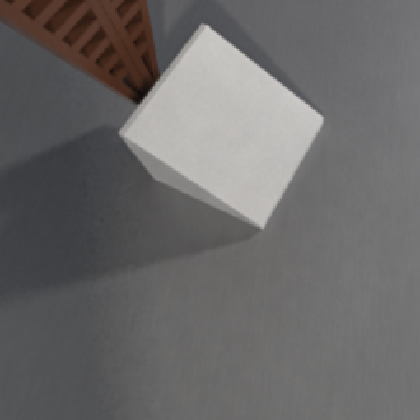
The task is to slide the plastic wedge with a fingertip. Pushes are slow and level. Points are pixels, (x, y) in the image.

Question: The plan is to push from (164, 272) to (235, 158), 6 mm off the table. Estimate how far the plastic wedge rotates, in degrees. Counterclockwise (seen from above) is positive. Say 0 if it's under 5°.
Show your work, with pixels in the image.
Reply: In the image, it goes mostly up.
The center of mass is at (219, 127). Projected to the push's height, it's at (223, 134).
The push's line passes right of the center of mass.
Pushing up, right of the center of mass, turns it counterclockwise.
Answer: 16
